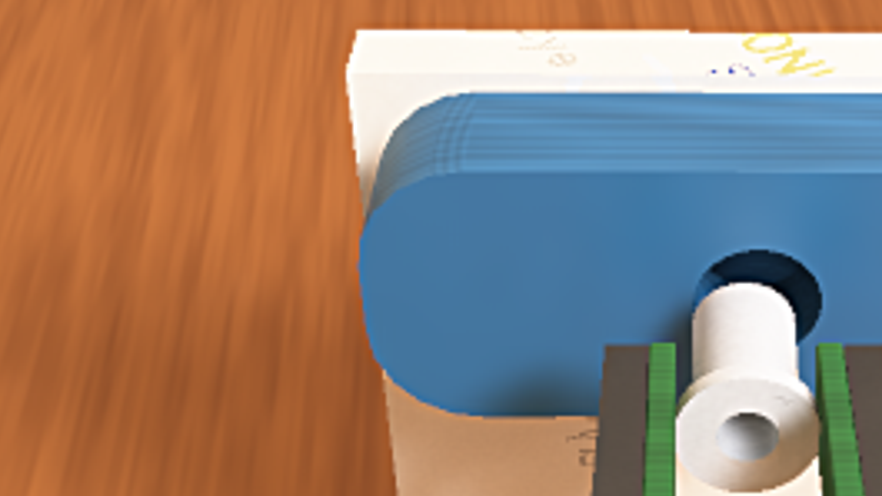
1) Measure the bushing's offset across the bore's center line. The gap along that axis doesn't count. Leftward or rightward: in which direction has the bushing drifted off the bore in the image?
Leftward

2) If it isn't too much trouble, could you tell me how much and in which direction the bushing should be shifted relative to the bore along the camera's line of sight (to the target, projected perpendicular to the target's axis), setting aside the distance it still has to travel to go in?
1 mm toward the camera
